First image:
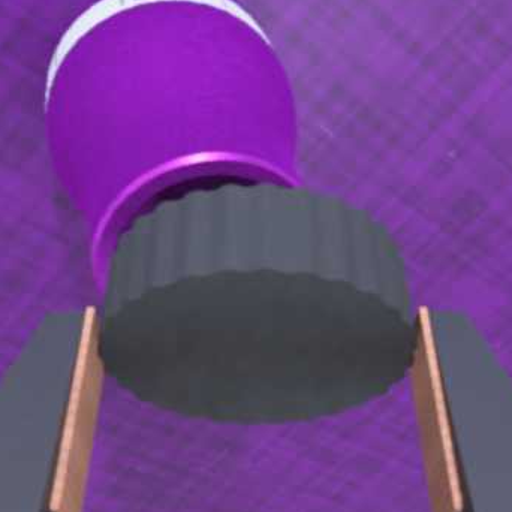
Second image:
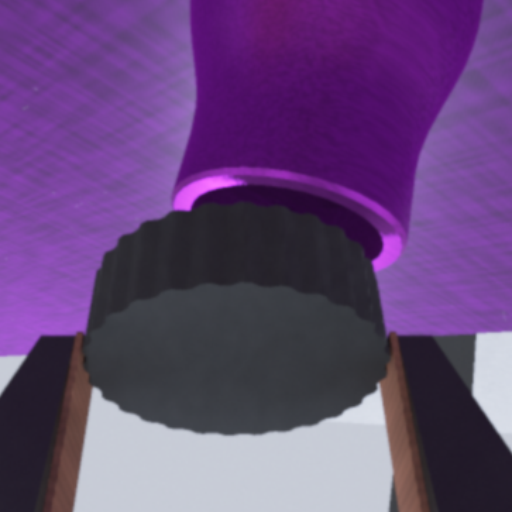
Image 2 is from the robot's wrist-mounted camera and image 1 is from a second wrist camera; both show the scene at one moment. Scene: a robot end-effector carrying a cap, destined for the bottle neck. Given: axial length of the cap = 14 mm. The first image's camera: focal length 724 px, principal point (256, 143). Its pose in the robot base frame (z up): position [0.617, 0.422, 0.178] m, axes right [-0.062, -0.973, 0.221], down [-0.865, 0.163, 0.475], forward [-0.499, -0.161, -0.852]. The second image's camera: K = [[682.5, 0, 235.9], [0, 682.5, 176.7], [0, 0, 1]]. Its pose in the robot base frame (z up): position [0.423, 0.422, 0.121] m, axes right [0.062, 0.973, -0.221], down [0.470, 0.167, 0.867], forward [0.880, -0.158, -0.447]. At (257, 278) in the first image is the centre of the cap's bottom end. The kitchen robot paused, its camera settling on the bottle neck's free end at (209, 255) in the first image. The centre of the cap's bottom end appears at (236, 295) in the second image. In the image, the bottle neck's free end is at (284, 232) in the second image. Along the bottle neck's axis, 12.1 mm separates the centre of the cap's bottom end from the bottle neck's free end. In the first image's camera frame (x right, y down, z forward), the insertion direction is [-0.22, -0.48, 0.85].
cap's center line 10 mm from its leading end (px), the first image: (257, 332)
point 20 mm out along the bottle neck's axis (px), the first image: (230, 332)
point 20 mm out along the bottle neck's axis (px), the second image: (261, 342)
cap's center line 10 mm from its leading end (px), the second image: (236, 346)
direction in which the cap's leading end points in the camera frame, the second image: [0.00, -0.72, 0.70]
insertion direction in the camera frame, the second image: [0.22, -0.87, 0.45]
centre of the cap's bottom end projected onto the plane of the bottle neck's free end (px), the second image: (250, 232)
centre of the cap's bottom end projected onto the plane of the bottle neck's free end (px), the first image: (242, 236)

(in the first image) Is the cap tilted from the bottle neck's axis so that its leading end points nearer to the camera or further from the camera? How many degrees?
nearer, 14.2°

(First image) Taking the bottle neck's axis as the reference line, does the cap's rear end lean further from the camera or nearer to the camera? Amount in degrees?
further, 14.2°

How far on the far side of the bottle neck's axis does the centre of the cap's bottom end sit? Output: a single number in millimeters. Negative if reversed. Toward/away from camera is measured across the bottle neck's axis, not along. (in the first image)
-2.0

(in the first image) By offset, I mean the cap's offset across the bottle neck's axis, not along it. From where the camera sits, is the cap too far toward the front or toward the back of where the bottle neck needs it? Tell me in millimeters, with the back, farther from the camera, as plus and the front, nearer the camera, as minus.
-2.0 mm

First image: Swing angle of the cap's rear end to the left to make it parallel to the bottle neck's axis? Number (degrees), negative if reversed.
-15.6
